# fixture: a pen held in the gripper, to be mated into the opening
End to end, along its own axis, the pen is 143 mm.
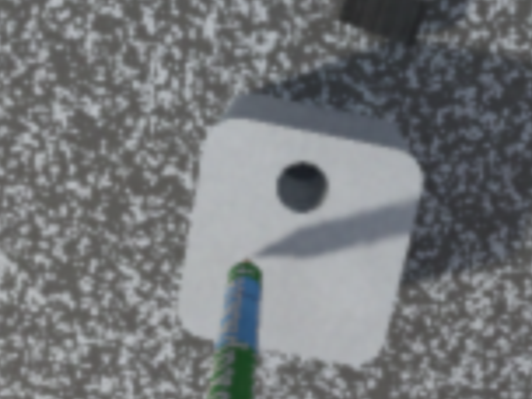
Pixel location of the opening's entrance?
(302, 187)
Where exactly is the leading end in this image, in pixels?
(247, 258)
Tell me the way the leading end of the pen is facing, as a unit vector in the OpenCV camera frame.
[-0.03, -0.32, 0.95]
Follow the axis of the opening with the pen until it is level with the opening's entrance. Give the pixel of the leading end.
(248, 257)
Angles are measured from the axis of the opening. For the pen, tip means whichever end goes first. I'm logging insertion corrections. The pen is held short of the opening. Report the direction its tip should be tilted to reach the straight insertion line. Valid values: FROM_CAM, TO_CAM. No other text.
FROM_CAM
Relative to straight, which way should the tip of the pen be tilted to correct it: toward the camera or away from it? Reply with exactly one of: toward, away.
away
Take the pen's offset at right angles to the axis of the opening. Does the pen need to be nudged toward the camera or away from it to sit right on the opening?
Toward it
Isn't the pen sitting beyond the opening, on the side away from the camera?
Yes
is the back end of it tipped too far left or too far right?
right
